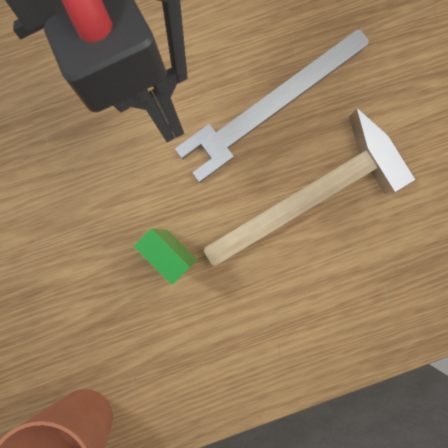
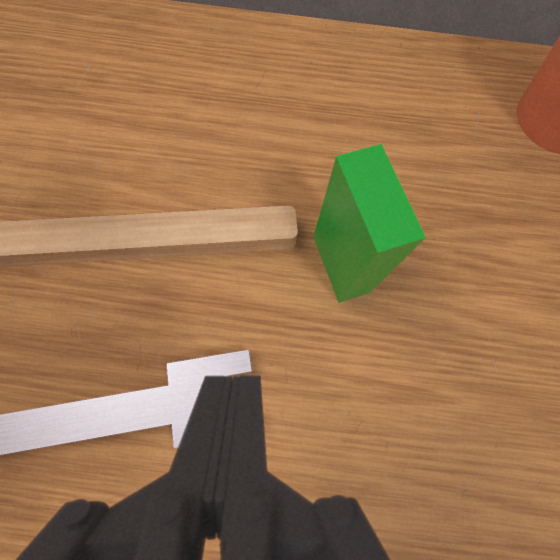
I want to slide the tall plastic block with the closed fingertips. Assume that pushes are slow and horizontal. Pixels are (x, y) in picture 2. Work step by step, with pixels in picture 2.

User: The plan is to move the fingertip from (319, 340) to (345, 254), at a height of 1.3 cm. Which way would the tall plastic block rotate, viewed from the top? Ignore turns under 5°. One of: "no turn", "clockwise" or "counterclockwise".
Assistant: Center of mass: (356, 237)
The line of the push goes through the center of mass.
The fingertip meets that side 53° from head-on, so it slides along it, and the force ends up right of the center of mass.
That turns it counterclockwise.
Answer: counterclockwise
